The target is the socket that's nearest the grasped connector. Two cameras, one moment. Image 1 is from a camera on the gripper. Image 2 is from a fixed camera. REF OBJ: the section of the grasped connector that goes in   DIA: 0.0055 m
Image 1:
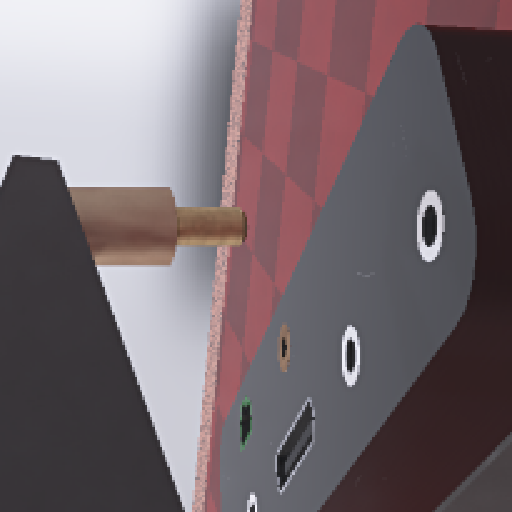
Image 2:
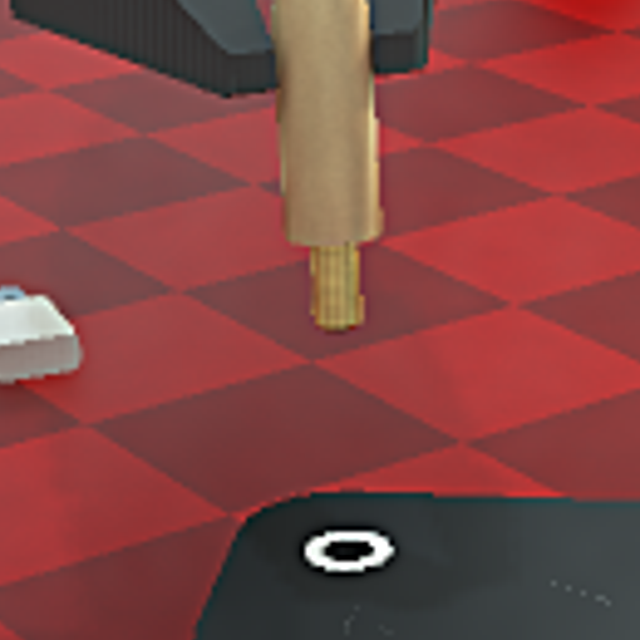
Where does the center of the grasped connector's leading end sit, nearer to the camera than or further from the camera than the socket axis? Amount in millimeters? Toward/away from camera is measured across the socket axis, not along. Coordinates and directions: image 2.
2.4 mm further
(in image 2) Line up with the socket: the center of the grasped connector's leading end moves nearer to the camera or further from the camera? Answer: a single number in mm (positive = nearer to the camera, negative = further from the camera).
2.4
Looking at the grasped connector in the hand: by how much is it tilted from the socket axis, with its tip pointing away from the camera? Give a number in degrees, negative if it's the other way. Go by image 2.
-6
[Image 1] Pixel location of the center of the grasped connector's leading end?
(243, 226)
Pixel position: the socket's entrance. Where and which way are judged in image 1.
(429, 226)
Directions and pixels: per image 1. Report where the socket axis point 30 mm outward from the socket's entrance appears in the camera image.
(225, 213)
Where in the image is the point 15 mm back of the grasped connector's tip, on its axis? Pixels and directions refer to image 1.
(140, 226)
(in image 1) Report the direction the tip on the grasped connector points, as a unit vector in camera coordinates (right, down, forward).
[0.99, 0.01, 0.13]
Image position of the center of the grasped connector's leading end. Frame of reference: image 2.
(338, 327)
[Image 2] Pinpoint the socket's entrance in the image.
(347, 550)
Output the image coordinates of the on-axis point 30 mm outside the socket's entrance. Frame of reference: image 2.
(339, 315)
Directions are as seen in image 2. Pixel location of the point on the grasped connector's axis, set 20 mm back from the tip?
(328, 156)
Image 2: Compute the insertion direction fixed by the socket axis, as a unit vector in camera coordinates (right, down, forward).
[0.01, 0.90, 0.45]
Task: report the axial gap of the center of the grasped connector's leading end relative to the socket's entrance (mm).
27.5
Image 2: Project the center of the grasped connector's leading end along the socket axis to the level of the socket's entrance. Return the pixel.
(346, 542)
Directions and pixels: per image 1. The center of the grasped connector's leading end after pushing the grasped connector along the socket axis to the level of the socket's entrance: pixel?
(433, 237)
